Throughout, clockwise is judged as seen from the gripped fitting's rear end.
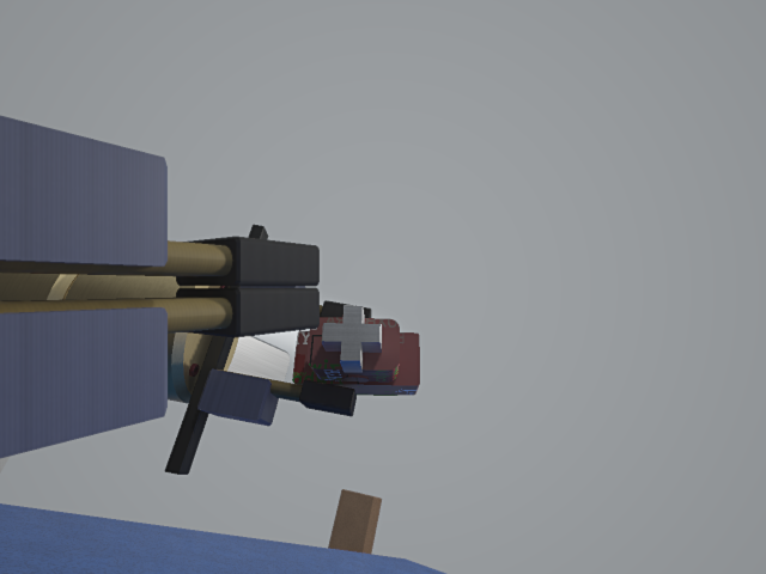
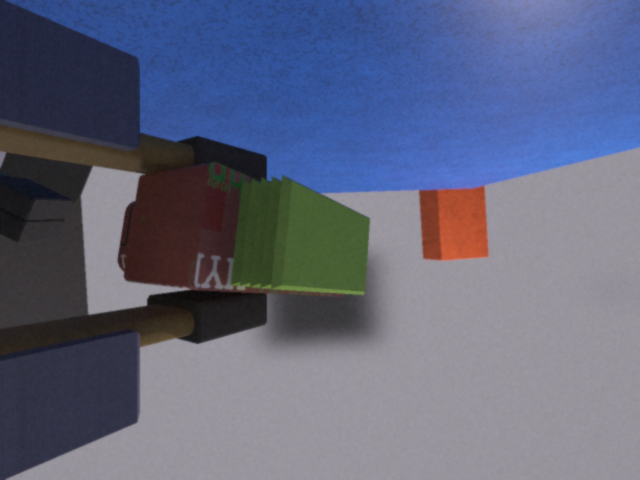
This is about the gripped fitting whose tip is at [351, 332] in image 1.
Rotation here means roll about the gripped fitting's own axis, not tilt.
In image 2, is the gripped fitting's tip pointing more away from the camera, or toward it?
away
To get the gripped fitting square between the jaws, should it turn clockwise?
no
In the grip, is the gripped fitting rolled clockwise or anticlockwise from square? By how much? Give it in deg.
8.9° clockwise
